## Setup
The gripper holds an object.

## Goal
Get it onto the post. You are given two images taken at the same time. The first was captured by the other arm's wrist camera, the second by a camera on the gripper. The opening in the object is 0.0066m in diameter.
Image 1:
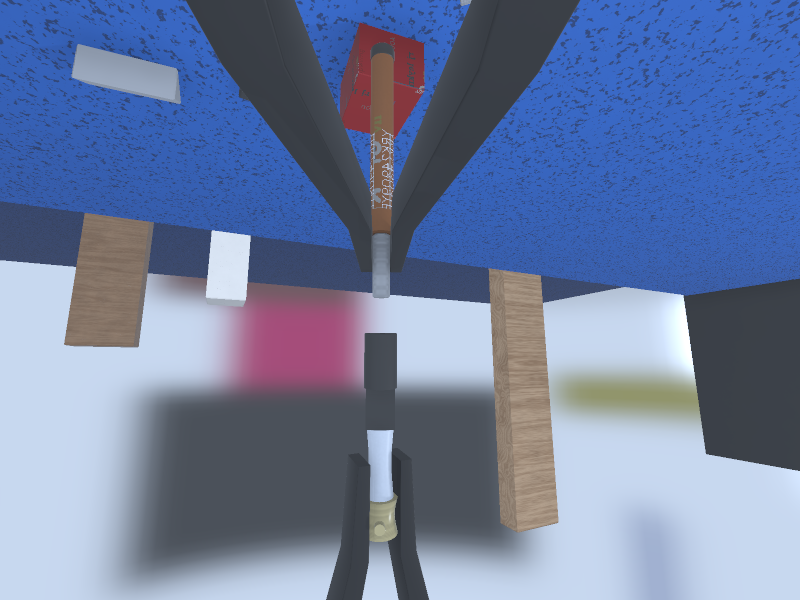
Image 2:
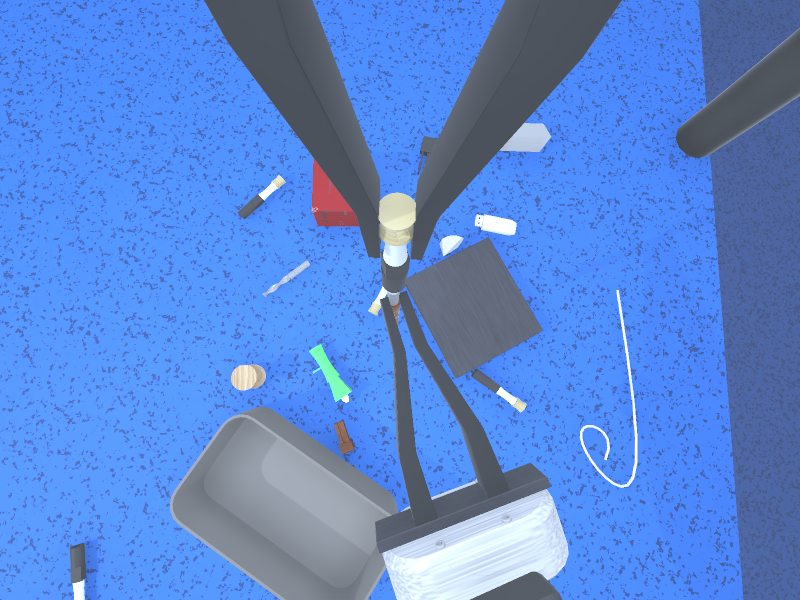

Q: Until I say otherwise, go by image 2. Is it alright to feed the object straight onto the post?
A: Yes. It's lined up and straight, so guide it straight on.
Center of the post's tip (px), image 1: (381, 297)
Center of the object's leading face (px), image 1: (380, 333)
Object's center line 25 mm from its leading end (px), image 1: (380, 406)
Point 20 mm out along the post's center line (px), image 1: (380, 355)
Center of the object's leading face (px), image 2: (394, 281)
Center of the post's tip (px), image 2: (393, 288)
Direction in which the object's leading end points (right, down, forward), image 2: [-0.01, 0.27, 0.96]
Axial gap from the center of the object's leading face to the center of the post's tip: 12 mm
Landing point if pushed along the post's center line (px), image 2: (393, 289)
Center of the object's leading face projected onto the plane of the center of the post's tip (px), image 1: (381, 297)
